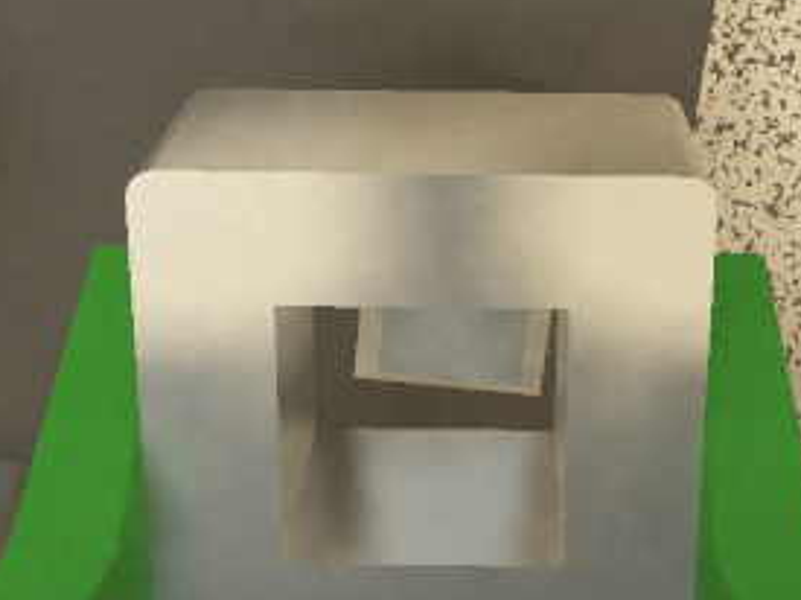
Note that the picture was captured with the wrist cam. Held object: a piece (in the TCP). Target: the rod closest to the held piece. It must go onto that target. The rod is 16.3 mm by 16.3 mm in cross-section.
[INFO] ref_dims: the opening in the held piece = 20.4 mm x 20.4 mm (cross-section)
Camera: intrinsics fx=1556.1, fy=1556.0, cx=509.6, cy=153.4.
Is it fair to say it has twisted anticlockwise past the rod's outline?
Yes
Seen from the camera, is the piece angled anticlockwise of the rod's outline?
Yes
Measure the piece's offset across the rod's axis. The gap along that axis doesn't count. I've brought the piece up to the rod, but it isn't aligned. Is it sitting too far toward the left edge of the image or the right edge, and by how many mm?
The left edge, 1.7 mm
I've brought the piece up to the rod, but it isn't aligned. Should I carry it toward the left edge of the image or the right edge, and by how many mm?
The right edge, 1.7 mm
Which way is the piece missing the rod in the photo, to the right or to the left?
It's missing it to the left.
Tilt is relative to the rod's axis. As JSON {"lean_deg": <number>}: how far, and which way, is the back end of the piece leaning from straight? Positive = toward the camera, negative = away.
{"lean_deg": 3}
